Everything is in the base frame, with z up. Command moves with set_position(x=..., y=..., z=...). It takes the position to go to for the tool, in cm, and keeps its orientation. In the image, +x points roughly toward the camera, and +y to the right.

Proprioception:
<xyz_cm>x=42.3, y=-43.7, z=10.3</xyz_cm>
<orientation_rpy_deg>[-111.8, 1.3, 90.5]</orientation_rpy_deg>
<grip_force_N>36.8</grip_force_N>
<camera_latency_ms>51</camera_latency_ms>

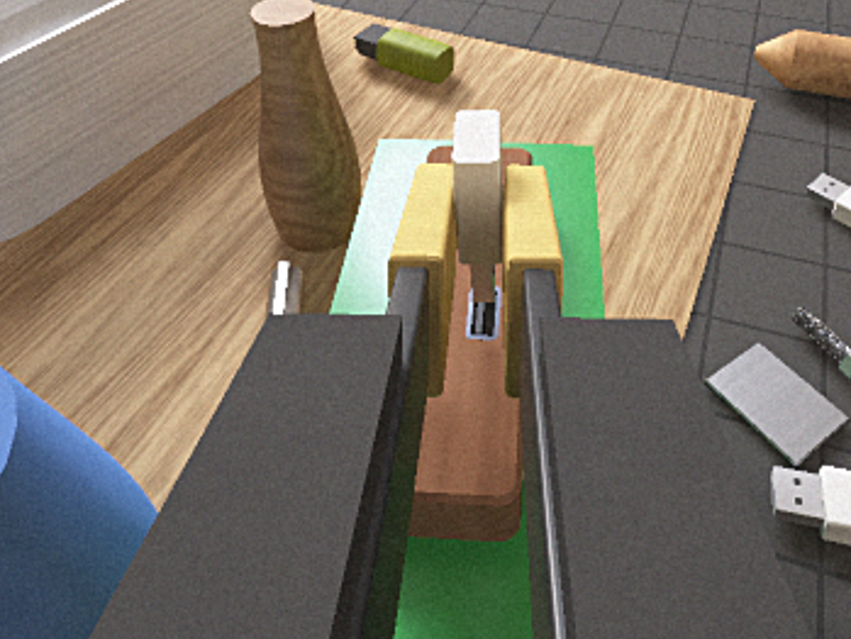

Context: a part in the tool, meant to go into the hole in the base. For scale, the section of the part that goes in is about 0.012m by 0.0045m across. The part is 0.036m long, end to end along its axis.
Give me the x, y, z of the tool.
x=42.3, y=-43.7, z=10.3

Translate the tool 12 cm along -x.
set_position(x=30.3, y=-43.7, z=10.3)

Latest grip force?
36.8 N
